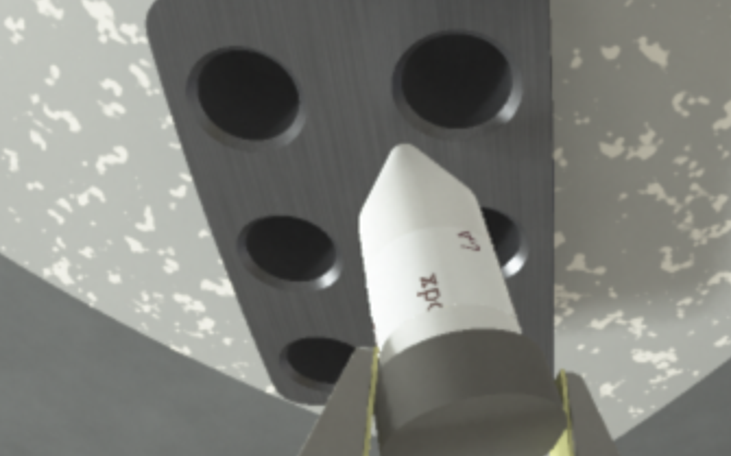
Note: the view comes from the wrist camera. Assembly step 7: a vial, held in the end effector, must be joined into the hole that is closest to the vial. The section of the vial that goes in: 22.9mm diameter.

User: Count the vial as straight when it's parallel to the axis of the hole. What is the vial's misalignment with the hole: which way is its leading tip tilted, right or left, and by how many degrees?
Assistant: Left, 11.5 degrees
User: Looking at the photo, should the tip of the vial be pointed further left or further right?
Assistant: It should be pointed further right.
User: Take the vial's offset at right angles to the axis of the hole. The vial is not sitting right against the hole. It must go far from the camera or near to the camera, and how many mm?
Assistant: Near to the camera, by 12 mm.
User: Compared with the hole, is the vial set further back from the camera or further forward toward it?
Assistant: Further back
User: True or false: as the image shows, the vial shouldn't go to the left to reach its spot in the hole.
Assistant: True
